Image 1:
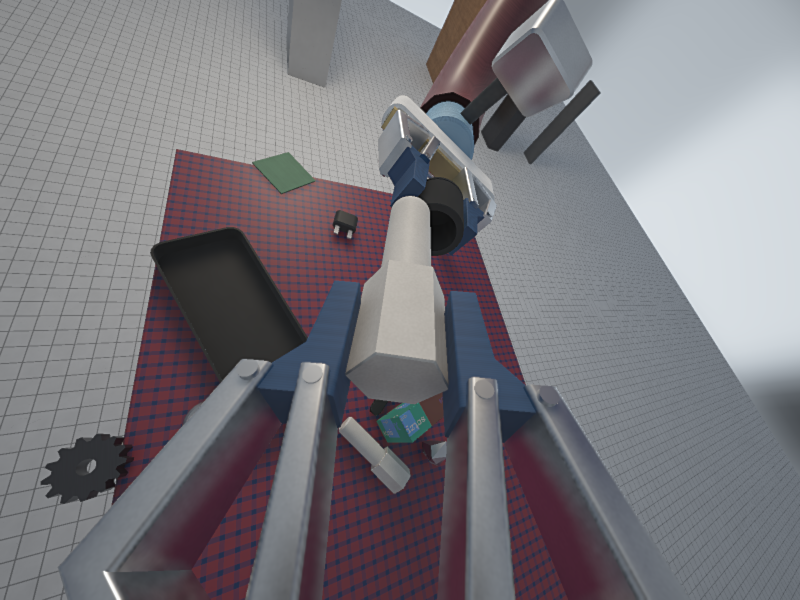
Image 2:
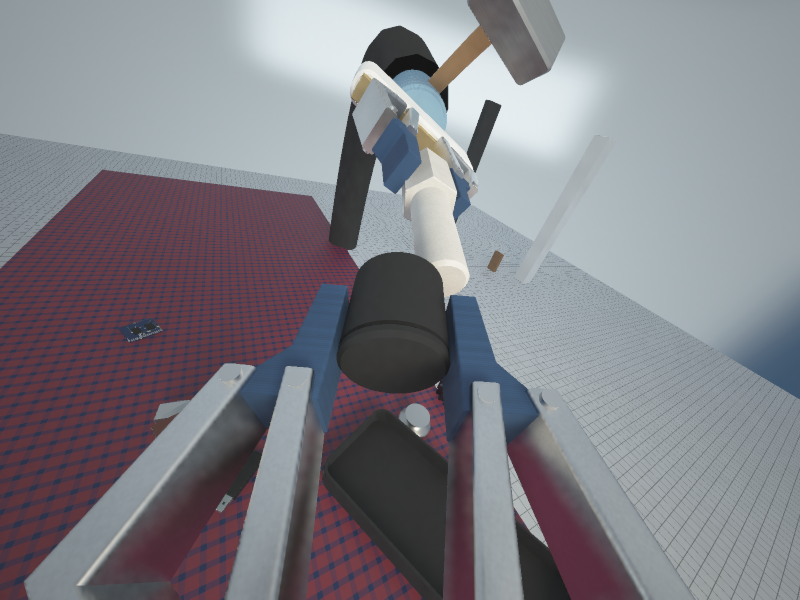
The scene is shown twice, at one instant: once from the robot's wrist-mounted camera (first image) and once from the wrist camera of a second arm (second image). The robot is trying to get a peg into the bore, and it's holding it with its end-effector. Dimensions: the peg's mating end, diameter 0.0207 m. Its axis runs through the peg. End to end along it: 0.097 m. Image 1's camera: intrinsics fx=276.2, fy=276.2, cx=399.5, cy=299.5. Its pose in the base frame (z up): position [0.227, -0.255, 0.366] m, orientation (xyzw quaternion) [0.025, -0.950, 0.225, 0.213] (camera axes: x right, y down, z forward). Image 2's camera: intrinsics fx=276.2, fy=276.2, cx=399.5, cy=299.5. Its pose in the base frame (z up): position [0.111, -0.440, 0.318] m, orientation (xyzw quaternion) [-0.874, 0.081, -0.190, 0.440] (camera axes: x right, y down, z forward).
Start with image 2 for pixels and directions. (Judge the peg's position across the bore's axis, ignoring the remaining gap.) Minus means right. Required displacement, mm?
17.5 mm

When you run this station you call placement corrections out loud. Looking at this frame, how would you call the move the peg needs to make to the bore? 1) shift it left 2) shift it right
1

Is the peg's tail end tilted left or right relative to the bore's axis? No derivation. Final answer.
Left

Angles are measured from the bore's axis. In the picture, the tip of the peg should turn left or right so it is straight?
left

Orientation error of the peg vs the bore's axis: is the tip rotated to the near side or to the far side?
Far side
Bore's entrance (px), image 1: (432, 231)
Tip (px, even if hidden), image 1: (410, 213)
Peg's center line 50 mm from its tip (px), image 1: (405, 275)
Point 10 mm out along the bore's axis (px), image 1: (431, 241)
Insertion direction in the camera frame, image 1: [0.15, -0.71, 0.69]
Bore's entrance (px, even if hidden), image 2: (398, 287)
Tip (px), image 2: (443, 282)
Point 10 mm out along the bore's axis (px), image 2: (400, 271)
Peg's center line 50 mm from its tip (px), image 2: (431, 214)
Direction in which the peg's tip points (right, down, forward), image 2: [0.02, 0.75, -0.66]
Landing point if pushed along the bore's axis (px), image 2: (444, 288)
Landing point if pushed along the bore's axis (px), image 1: (411, 210)

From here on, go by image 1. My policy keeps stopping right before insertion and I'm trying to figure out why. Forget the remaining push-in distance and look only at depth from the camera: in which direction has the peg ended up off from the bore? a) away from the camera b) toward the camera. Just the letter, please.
b

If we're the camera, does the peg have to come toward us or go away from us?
away from us
